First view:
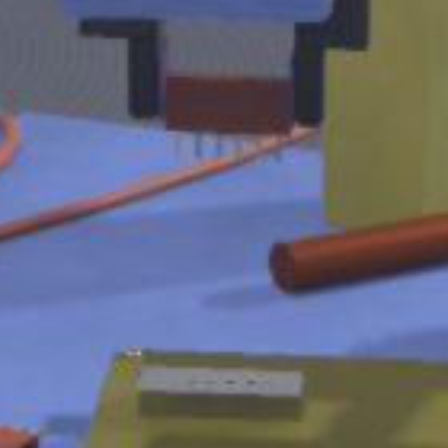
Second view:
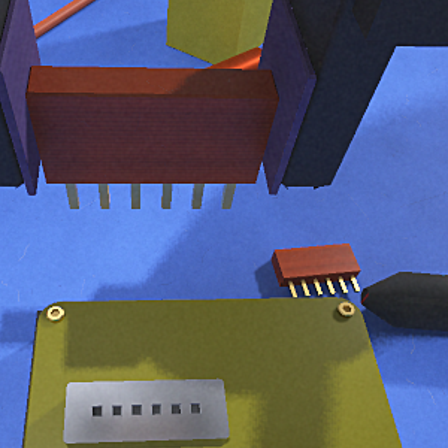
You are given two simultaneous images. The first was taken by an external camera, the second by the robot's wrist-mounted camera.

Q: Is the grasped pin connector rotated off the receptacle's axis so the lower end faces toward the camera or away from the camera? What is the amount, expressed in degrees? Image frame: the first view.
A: 0°
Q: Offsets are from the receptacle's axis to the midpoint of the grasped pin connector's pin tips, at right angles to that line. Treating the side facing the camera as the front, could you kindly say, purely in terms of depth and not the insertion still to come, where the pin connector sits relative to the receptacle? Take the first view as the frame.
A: Behind it
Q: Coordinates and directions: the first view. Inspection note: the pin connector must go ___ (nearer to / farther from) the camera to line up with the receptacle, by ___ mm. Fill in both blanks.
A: Nearer to, 16 mm
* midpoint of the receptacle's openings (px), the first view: (221, 380)
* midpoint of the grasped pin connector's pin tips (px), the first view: (229, 158)
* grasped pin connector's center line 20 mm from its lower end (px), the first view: (229, 83)
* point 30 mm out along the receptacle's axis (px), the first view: (221, 272)
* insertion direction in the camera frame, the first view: [-0.08, 0.91, 0.40]
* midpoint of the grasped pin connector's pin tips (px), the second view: (151, 205)
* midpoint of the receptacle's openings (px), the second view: (146, 409)
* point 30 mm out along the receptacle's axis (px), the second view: (147, 359)
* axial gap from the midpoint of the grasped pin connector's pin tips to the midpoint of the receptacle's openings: 55 mm
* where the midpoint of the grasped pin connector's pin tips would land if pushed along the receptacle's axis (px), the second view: (147, 352)
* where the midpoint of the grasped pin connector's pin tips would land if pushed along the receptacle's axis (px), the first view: (228, 357)
